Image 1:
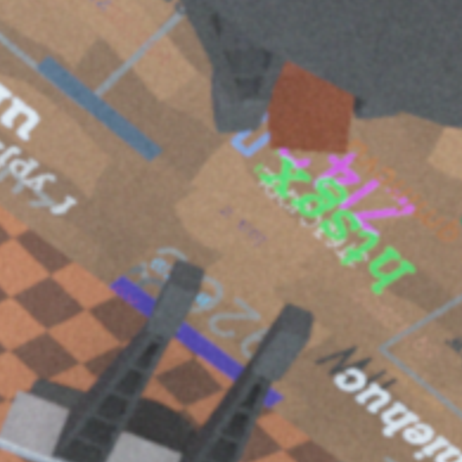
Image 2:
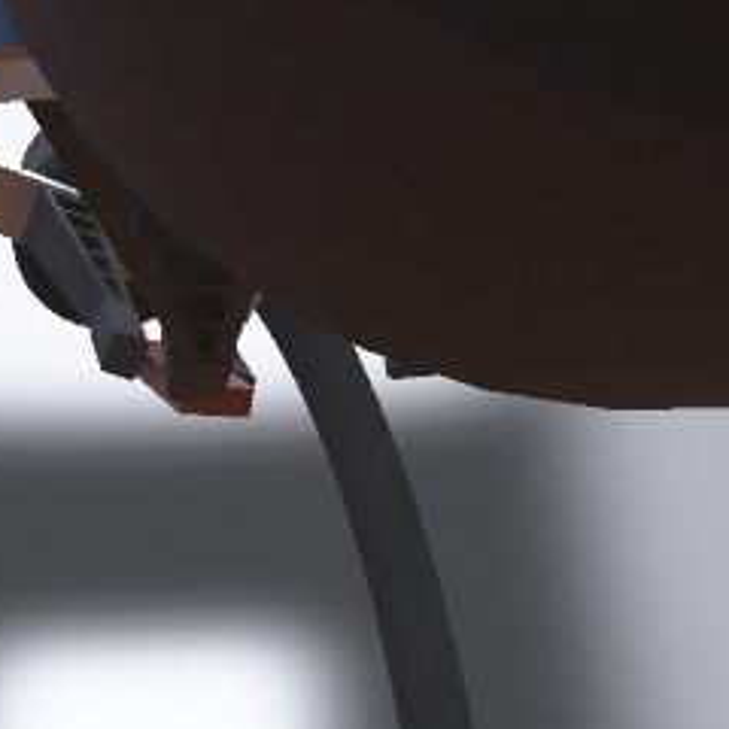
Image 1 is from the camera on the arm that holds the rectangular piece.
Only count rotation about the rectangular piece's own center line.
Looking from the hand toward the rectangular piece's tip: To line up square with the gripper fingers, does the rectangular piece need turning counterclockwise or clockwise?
Counterclockwise
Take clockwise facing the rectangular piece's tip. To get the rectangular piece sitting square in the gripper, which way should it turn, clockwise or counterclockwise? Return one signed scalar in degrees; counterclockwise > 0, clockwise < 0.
-13
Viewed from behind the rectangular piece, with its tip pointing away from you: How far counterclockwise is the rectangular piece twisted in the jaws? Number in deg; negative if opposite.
-13
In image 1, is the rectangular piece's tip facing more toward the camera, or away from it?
Away
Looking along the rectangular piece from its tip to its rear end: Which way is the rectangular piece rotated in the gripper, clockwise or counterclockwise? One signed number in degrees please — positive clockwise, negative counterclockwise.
-13
